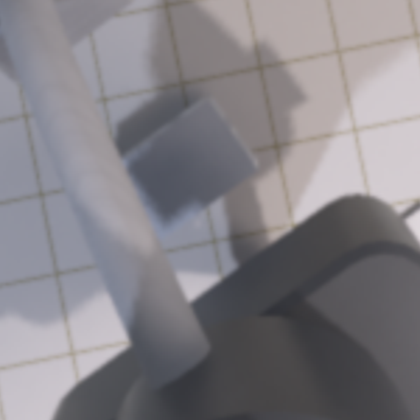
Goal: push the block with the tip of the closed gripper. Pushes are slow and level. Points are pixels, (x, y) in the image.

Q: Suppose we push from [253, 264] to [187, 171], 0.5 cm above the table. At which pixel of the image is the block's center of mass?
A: [182, 167]

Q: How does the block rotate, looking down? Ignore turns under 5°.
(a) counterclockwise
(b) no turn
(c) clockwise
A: b
